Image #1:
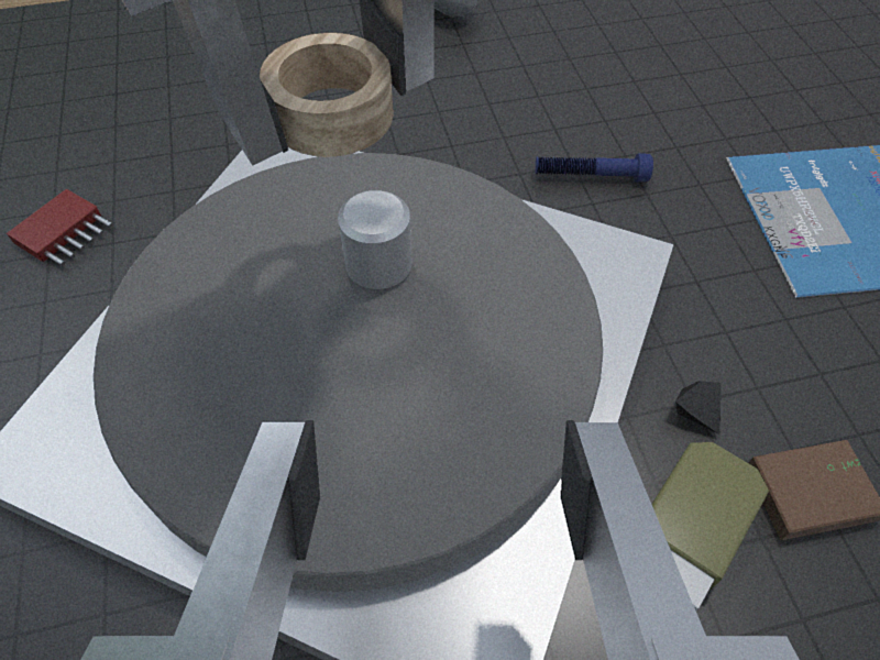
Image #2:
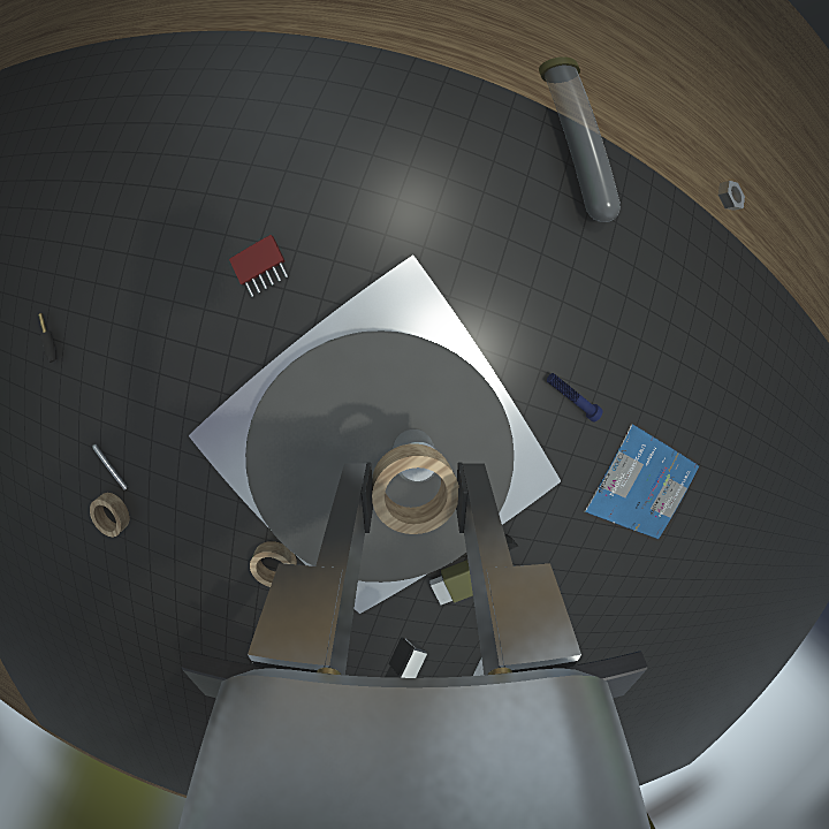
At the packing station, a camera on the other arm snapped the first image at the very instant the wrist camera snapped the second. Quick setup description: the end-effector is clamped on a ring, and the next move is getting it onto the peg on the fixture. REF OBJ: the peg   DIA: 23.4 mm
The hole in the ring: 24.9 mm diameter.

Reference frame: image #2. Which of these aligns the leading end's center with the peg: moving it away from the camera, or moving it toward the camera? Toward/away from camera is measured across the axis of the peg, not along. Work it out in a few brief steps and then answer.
Image #2: leading end at (412, 481), peg at (418, 464)
Image #1: leading end at (331, 116), peg at (373, 211)
Let g be the gap along the axis, d the offset away from image #2's camera, and s the offset to the right in image #2
s ≈ -4.9 mm
In image #2 it looks 6.4 mm out along the axis: 0.38 g + 0.92 d + 0.03 s = 6.4
In image #1 it looks 27.6 mm out along the axis: 0.7 g - 0.56 d + 0.45 s = 27.6
Solving: g = 36.3 mm, d = -7.9 mm
Answer: away

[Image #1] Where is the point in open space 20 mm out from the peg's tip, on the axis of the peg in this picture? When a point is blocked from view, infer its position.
(368, 164)

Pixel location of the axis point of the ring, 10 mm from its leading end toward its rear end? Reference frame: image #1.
(327, 85)

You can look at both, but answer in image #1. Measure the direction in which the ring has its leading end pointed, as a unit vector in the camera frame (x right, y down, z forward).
[0.00, 0.57, 0.82]

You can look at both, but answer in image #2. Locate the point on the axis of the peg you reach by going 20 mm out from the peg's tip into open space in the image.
(423, 479)

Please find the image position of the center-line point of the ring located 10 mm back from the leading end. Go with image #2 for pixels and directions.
(415, 491)

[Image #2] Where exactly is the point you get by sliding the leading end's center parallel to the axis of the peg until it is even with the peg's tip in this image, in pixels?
(405, 453)

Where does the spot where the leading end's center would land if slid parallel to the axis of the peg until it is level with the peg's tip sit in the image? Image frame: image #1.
(345, 207)

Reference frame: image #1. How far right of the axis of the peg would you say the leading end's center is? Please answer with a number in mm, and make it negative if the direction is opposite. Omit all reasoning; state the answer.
-8.7

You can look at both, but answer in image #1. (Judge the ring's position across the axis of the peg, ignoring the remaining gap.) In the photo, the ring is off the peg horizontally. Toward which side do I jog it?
The right side
